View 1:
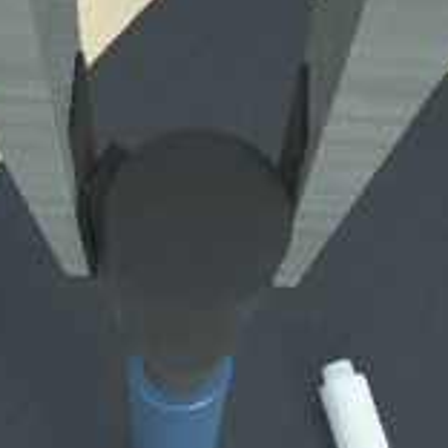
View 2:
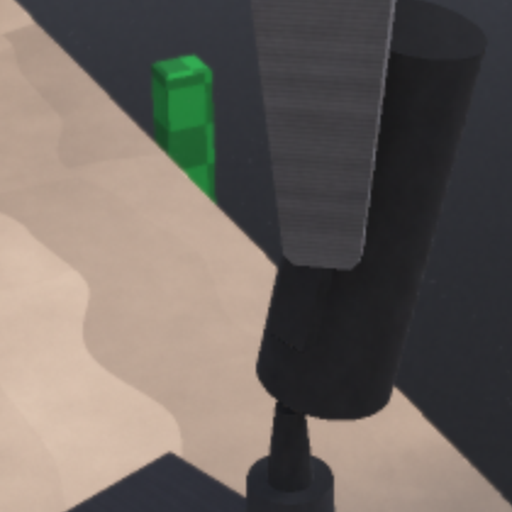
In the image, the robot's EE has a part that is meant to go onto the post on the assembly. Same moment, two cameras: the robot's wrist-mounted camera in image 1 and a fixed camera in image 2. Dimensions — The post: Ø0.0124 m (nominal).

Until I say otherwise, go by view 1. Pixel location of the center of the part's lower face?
(181, 312)
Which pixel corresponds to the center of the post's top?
(183, 295)
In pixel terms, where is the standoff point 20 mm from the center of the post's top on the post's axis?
(186, 234)
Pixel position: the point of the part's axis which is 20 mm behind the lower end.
(187, 281)
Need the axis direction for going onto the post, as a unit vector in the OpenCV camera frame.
[-0.02, 0.42, 0.91]
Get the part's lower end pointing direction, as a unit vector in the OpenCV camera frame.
[-0.04, 0.24, 0.97]
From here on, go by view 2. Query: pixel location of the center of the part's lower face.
(323, 380)
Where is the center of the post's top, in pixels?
(289, 405)
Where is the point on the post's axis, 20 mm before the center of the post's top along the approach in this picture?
(289, 267)
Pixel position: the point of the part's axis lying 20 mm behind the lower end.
(357, 242)
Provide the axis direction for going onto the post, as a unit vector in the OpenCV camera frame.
[0.01, 0.87, 0.49]
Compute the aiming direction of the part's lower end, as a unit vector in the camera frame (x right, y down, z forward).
[-0.19, 0.85, 0.49]
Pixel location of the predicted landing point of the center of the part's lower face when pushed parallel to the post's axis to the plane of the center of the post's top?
(323, 409)
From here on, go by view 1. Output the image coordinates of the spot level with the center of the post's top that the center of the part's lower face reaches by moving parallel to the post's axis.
(180, 323)
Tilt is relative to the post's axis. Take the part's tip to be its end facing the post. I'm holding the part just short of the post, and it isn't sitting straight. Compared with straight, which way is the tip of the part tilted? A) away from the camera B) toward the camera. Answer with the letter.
A
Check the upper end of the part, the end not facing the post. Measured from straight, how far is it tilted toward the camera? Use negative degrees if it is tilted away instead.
11°
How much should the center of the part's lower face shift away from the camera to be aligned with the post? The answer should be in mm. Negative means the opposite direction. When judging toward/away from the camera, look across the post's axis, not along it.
4
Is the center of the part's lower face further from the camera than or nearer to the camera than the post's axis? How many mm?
nearer, 4 mm
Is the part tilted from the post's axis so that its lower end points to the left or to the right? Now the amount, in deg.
left, 1°
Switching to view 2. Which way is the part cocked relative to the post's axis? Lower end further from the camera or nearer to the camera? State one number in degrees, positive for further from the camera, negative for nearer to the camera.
1
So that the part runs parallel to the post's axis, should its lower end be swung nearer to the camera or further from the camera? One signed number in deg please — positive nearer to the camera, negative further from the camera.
1
